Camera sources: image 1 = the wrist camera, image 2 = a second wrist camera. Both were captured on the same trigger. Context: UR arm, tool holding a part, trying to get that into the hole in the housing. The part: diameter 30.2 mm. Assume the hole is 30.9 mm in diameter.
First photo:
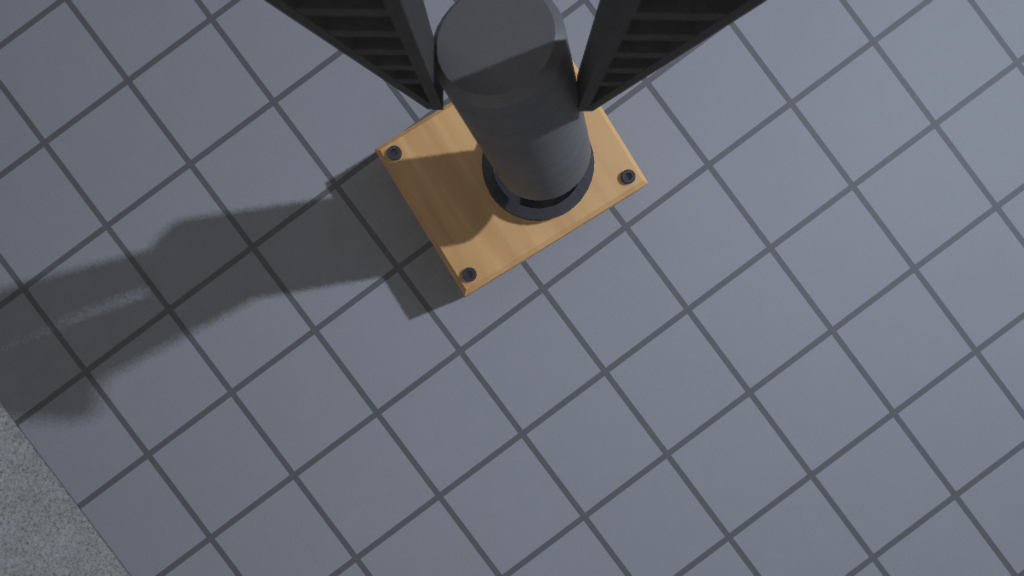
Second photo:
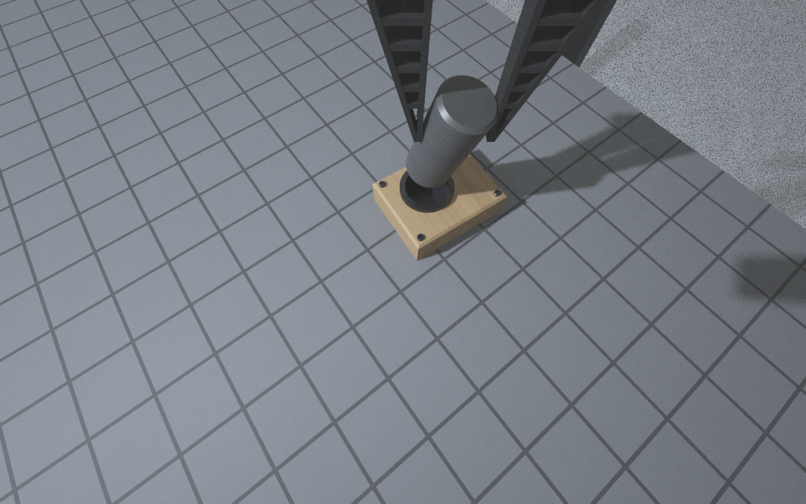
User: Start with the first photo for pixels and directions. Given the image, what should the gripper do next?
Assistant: Tilt the part's rear end 12 degrees right and 11 degrees down in the image, pivoting on its tip. Shift the part 0.7 mm left and 1.6 mm up in the image. Then guide it straight in.
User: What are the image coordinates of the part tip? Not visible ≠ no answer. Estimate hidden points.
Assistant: (543, 156)
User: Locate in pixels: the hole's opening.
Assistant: (538, 163)
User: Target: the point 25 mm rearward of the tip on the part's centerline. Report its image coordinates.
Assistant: (528, 120)
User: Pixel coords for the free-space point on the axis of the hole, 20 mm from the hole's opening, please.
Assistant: (541, 150)
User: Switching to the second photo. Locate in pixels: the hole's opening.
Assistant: (427, 185)
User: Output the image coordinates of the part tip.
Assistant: (428, 167)
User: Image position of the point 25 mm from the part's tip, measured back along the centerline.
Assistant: (440, 147)
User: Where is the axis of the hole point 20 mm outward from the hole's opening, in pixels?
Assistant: (429, 167)
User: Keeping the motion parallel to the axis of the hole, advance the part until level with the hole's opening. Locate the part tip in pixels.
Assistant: (426, 184)
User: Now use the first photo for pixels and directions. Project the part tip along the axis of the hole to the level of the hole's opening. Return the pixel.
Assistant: (540, 167)
